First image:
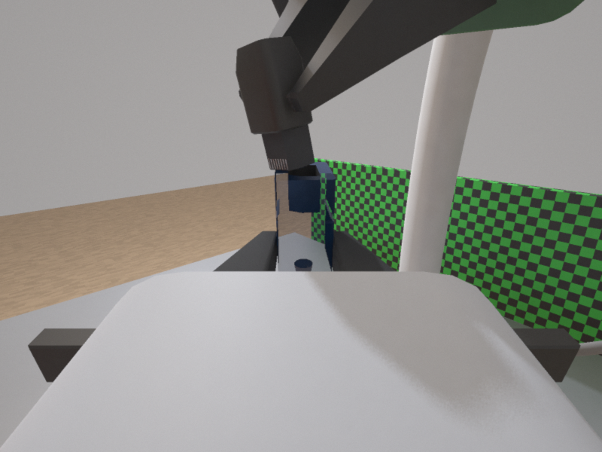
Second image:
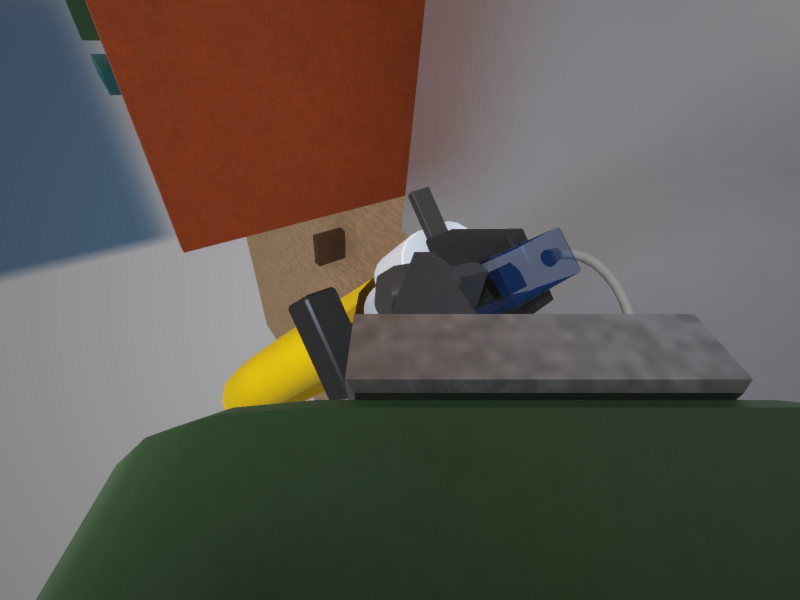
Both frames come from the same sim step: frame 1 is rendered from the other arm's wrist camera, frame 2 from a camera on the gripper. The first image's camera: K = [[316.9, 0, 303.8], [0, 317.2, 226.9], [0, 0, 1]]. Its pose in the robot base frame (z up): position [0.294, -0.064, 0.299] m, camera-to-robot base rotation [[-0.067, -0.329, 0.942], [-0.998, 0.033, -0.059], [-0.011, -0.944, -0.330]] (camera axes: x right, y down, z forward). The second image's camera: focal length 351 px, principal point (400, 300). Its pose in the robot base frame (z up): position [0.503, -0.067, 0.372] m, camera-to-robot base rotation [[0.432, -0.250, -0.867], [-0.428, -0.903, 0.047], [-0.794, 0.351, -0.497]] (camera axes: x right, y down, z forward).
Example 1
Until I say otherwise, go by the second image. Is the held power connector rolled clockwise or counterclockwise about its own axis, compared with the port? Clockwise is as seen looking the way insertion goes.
Counterclockwise
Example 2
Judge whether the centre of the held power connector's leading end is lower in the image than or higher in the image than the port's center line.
Higher
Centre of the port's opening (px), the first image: (303, 170)
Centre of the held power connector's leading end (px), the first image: (290, 166)
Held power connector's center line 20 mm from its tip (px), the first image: (276, 105)
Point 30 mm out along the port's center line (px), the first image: (302, 74)
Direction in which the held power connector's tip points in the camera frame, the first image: [0.19, 0.90, 0.40]
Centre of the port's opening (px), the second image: (483, 290)
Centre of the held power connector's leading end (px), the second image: (475, 281)
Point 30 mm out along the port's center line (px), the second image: (418, 323)
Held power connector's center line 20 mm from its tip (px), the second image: (429, 291)
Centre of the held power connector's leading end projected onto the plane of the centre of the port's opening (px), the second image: (478, 279)
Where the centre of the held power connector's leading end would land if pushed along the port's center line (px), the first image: (290, 170)
